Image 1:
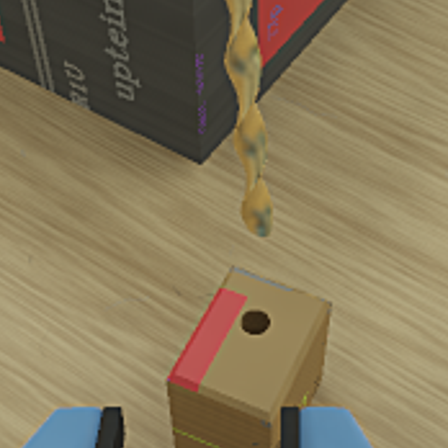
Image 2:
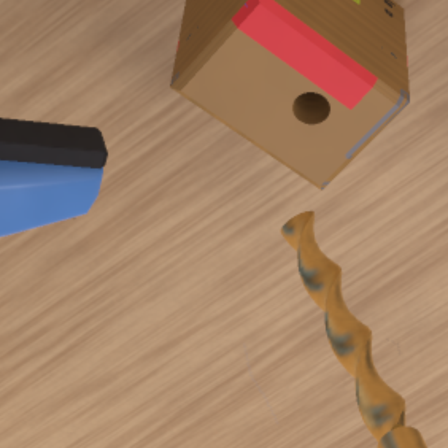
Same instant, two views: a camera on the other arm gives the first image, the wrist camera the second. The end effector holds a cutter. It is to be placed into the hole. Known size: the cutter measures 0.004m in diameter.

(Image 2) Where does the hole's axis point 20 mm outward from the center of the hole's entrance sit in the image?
(307, 210)

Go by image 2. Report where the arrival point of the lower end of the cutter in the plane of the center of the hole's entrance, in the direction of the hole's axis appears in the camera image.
(302, 107)

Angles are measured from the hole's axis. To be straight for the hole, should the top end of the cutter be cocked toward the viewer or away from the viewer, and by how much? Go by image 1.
Toward the viewer, 15°

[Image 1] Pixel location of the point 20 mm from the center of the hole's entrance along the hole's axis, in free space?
(256, 235)

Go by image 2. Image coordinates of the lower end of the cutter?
(297, 222)

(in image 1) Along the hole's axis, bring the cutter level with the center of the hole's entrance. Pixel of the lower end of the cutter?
(256, 327)

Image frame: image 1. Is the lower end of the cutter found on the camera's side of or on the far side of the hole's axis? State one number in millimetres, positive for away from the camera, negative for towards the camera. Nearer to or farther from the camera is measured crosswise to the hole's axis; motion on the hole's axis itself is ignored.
-0.9

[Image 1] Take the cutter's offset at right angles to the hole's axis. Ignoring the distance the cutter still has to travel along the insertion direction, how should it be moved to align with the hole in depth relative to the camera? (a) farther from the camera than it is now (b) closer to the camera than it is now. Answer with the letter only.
a

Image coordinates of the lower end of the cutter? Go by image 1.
(258, 230)

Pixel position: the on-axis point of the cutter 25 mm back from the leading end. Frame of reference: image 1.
(241, 40)

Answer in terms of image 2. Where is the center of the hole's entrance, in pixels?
(311, 108)

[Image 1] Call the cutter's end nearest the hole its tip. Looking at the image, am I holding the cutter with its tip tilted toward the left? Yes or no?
No

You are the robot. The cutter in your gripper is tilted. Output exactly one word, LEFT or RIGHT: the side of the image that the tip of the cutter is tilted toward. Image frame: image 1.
RIGHT

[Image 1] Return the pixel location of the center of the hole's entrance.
(255, 322)

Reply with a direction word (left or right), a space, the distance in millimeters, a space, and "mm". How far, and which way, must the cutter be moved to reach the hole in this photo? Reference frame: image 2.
right 1.0 mm

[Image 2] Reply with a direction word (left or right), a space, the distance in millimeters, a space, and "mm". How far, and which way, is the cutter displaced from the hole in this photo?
left 1.0 mm
